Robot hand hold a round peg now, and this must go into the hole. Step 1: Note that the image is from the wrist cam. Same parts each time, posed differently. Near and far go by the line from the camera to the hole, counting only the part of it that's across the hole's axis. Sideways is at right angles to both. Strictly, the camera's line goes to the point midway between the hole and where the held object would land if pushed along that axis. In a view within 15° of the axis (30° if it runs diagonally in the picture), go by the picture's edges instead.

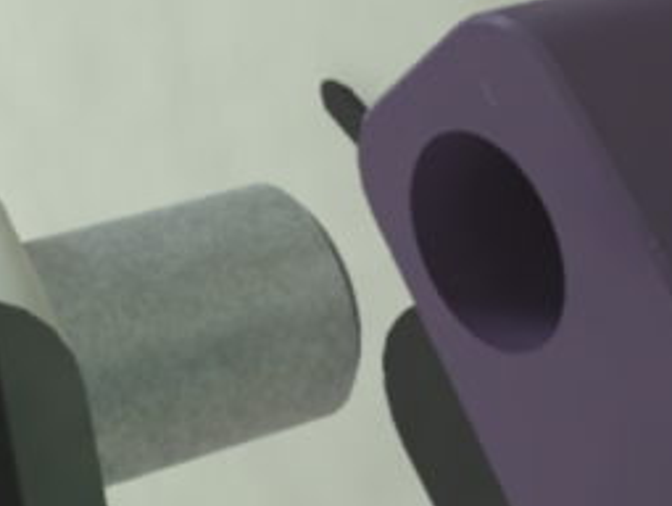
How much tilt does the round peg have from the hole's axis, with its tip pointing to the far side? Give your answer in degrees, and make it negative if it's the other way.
0

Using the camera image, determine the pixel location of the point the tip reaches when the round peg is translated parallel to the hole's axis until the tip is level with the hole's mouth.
(481, 239)

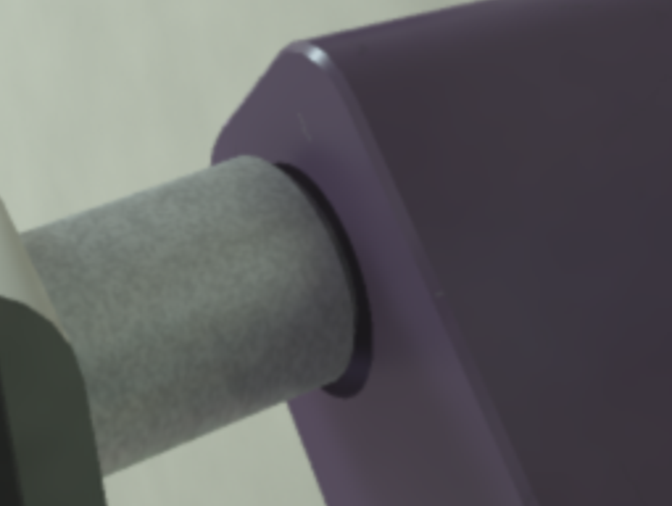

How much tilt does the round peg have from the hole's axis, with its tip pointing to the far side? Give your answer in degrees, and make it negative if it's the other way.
4

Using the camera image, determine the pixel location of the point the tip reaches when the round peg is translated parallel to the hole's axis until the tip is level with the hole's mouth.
(305, 260)

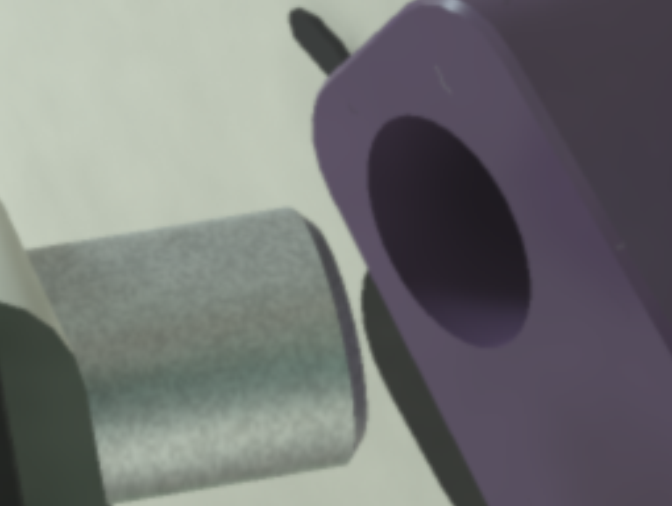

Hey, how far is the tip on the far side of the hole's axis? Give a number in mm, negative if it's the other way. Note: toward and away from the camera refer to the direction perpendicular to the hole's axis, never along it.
-3.5

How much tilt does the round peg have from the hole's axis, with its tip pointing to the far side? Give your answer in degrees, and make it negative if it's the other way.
-15

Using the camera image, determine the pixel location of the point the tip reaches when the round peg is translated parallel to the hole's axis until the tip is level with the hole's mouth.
(480, 268)

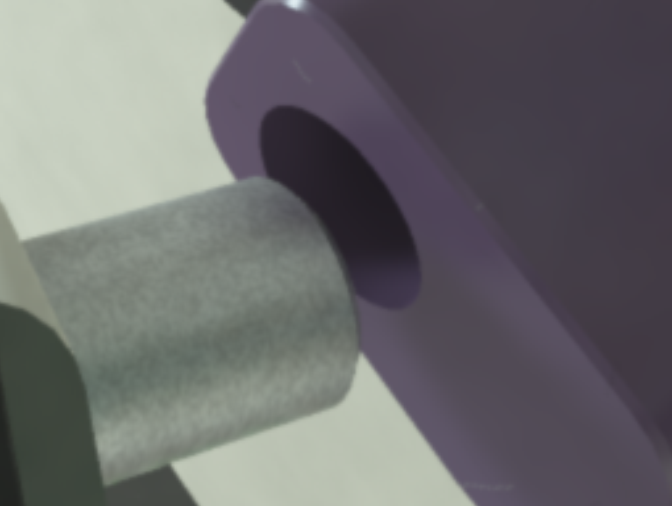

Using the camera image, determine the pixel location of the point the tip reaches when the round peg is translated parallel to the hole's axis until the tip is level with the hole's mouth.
(362, 244)

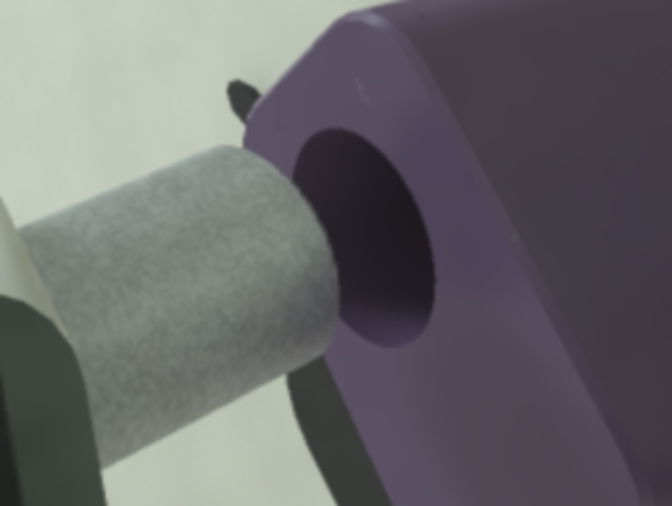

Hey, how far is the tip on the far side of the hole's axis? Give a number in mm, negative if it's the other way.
-0.9

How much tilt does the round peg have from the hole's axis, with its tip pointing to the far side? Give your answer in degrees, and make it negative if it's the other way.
5

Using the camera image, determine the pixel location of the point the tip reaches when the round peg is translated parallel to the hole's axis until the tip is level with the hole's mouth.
(357, 220)

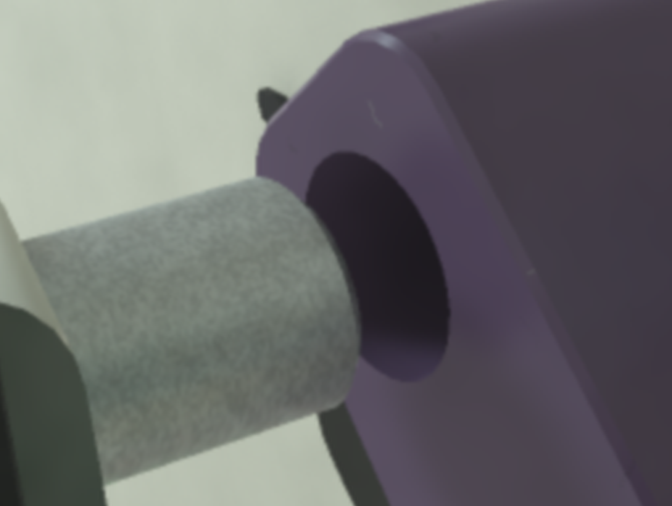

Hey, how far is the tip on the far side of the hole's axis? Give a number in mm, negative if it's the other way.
0.0

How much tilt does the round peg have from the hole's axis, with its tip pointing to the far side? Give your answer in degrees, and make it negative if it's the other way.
0

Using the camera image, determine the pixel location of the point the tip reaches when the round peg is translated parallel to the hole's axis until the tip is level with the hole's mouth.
(372, 265)

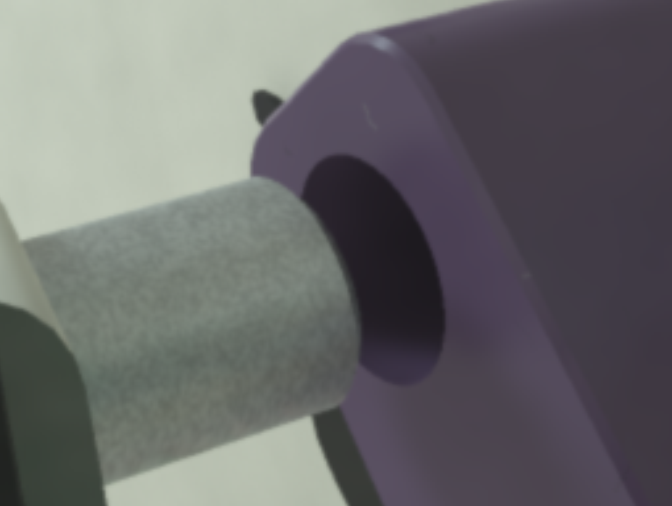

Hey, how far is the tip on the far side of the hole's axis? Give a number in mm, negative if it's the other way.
0.1

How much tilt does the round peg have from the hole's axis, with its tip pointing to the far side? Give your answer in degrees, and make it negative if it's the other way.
0

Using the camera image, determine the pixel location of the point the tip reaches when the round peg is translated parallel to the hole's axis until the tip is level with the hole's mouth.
(366, 267)

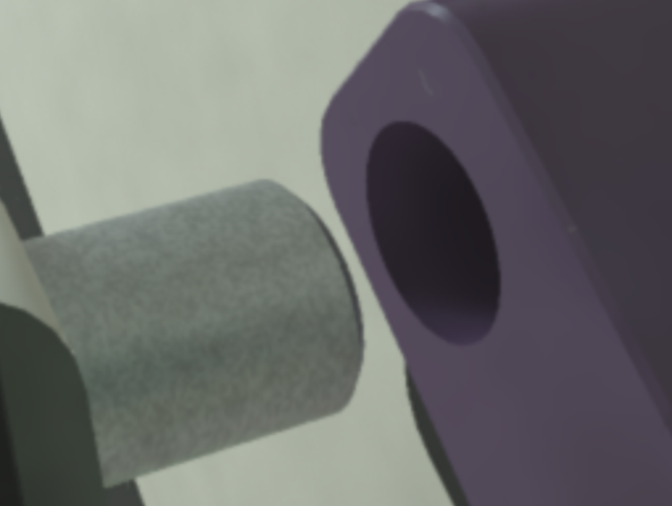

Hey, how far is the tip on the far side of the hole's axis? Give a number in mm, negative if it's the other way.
-4.3

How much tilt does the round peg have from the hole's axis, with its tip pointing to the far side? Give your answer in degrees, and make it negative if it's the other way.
2

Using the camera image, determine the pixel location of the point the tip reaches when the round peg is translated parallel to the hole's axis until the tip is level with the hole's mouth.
(454, 249)
